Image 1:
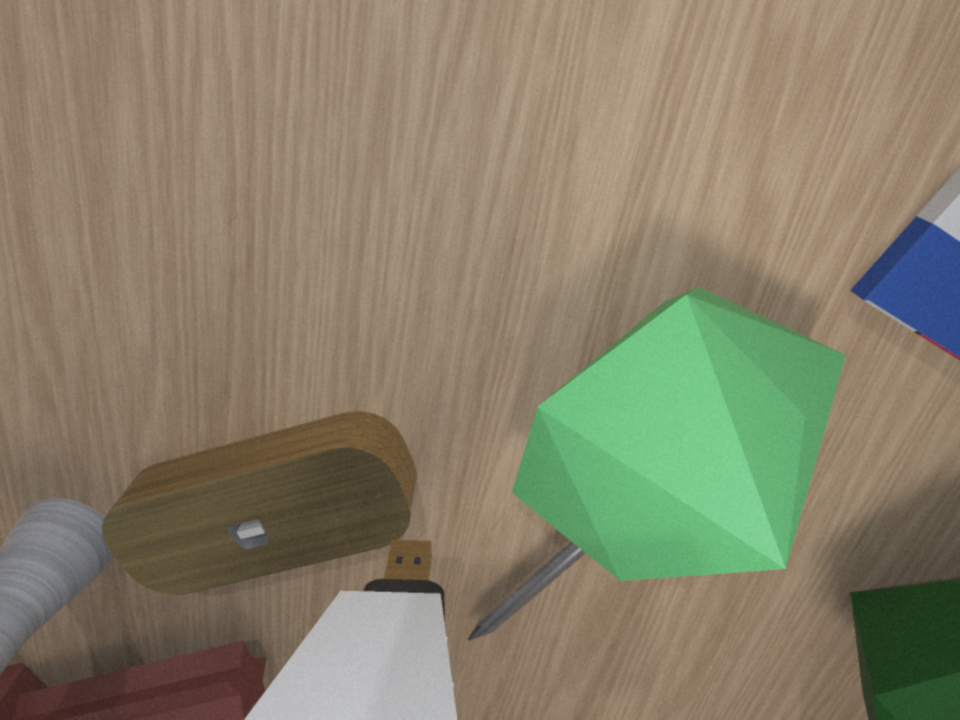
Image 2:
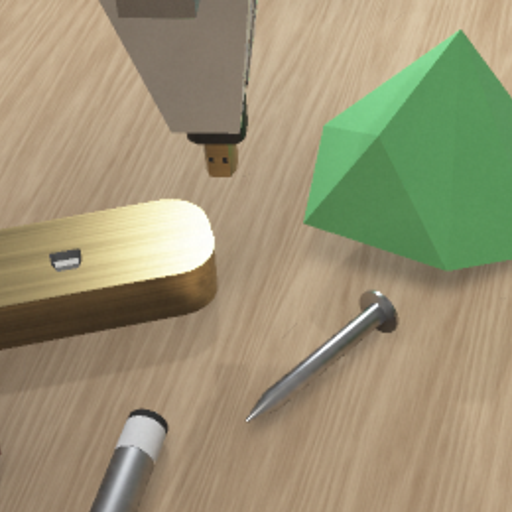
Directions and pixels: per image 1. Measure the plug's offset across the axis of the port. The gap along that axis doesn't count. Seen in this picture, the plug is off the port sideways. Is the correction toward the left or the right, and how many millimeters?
Toward the left, 35 mm
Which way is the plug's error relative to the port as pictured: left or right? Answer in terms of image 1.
Right
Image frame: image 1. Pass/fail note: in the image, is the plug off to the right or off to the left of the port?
Off to the right
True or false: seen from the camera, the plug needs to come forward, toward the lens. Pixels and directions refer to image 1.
False
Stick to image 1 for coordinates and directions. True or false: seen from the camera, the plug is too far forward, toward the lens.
True
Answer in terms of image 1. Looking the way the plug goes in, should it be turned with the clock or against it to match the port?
Against it
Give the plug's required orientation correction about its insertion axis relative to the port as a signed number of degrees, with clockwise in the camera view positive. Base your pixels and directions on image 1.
-18°
